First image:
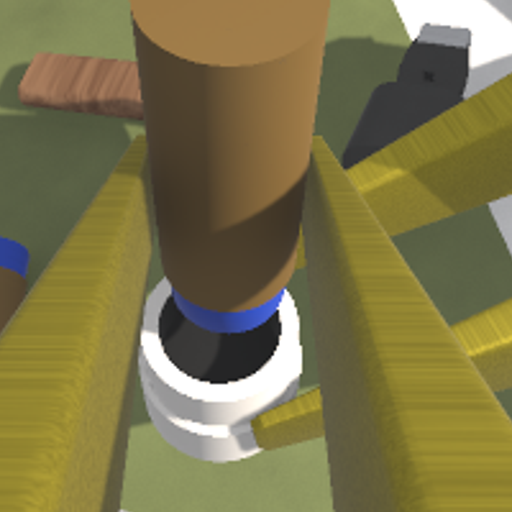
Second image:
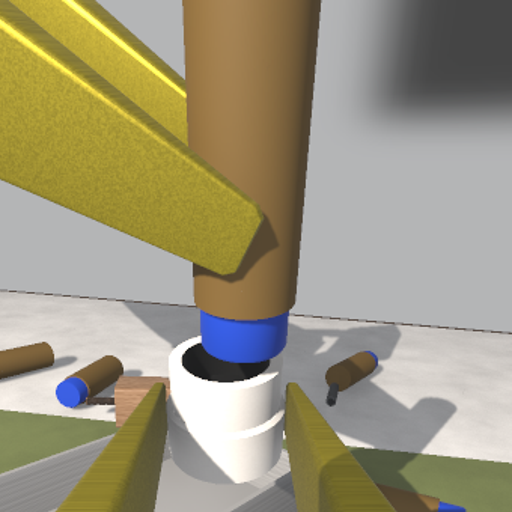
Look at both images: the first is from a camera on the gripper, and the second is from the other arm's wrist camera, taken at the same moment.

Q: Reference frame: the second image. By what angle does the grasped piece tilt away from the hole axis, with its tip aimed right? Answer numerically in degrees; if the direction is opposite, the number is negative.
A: 0

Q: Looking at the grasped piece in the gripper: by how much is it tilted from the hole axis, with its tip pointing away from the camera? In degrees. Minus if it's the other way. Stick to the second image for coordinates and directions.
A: 0

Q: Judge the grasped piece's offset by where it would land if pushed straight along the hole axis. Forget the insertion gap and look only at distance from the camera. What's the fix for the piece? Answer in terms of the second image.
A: Move it away from the camera.

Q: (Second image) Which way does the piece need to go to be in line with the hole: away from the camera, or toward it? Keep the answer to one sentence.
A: It needs to go away from the camera.
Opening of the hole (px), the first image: (219, 325)
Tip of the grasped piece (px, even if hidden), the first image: (228, 283)
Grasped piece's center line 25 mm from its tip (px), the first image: (228, 208)
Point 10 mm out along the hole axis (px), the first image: (219, 300)
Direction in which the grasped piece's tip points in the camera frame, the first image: [0.00, 0.59, 0.81]
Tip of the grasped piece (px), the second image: (243, 343)
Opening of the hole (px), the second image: (225, 358)
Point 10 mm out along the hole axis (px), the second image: (225, 323)
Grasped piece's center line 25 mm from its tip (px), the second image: (245, 241)
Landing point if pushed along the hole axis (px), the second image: (243, 365)
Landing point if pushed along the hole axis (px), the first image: (228, 300)
